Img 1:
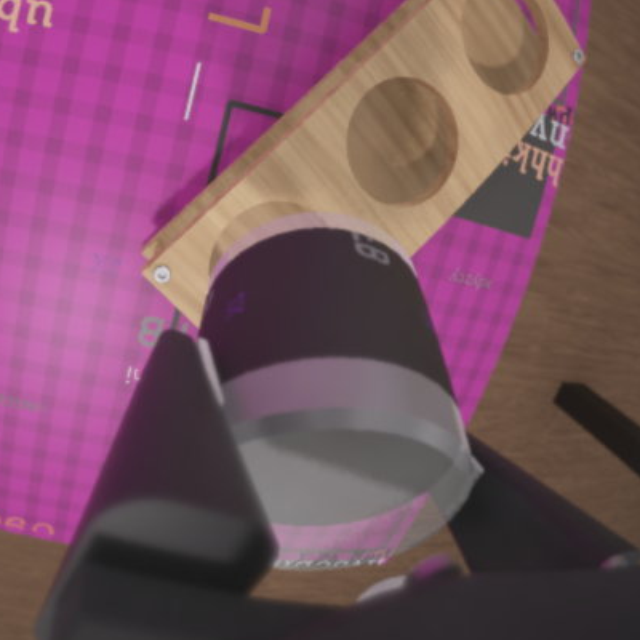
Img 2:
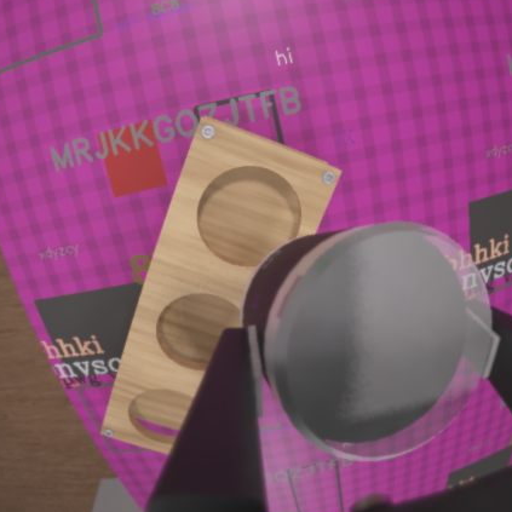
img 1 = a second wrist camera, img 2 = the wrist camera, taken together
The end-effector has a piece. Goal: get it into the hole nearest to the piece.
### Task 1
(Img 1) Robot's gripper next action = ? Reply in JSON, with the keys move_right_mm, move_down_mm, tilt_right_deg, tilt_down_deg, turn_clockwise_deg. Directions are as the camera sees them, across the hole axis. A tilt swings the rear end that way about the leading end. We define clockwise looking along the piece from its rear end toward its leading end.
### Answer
{"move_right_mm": 11.5, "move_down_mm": 16.6, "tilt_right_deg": 13, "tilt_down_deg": -17, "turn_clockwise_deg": 0}
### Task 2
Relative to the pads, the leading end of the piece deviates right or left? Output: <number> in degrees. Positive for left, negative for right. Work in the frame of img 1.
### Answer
-5.5
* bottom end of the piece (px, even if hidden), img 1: [312, 302]
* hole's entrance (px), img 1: [275, 267]
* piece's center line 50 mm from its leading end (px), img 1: [319, 481]
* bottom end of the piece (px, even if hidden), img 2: [316, 311]
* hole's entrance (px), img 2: [249, 218]
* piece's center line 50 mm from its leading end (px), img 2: [387, 343]
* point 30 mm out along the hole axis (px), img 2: [253, 237]
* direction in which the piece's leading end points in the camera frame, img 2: [-0.12, 0.14, 0.98]
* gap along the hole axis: 78 mm
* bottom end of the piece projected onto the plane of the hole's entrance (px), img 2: [283, 236]
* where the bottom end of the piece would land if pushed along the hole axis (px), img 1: [248, 226]
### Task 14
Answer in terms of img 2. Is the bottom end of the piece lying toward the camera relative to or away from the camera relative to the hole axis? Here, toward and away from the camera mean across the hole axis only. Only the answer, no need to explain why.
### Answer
away
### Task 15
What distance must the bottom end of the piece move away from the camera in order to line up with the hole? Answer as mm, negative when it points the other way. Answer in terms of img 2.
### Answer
-15
